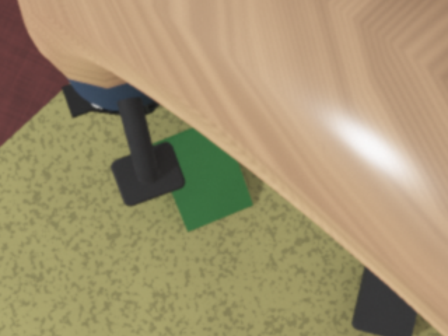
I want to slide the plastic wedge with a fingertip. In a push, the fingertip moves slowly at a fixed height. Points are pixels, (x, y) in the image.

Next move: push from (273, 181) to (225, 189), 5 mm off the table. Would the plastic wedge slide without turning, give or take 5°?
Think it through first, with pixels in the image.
In the image, it goes mostly left.
The center of mass is at (199, 165).
The push's line passes below the center of mass.
Pushing left, below the center of mass, turns it clockwise.
Answer: No
